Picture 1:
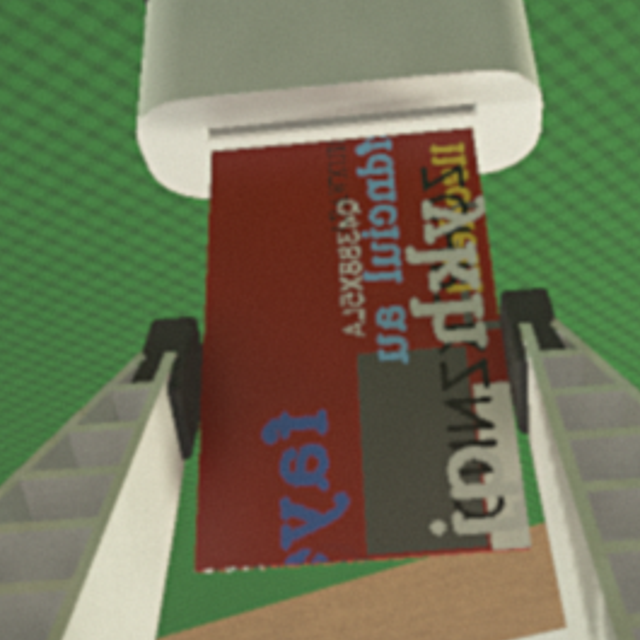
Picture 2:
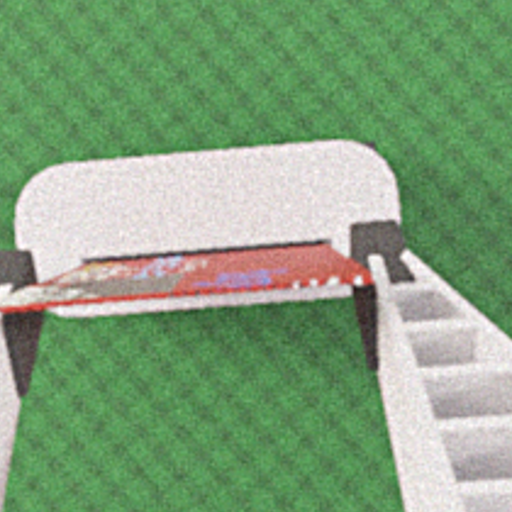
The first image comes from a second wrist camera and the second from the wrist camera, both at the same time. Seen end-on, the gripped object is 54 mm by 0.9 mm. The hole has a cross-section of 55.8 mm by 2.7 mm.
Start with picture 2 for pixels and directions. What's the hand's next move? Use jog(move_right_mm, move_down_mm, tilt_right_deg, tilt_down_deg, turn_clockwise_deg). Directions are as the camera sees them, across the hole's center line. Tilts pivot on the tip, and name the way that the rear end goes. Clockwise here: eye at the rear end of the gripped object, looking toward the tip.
jog(0.0, -0.1, 0, 0, 0)

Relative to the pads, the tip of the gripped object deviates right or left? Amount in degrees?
0°
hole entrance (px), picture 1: [340, 122]
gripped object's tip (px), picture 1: [341, 139]
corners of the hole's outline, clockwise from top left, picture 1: [206, 130], [475, 104], [475, 113], [209, 138]
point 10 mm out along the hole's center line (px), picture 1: [342, 160]
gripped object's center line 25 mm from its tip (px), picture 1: [346, 241]
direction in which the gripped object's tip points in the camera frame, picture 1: [-0.04, -0.84, 0.55]
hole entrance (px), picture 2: [205, 254]
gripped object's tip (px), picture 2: [205, 256]
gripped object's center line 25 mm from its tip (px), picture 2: [199, 264]
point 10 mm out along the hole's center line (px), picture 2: [203, 257]
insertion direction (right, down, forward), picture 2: [0.06, 0.01, 1.00]
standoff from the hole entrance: 4.7 mm
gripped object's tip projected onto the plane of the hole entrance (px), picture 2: [206, 255]
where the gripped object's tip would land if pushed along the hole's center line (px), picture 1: [340, 121]

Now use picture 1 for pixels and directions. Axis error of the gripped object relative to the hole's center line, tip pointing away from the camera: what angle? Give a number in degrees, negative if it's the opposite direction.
0
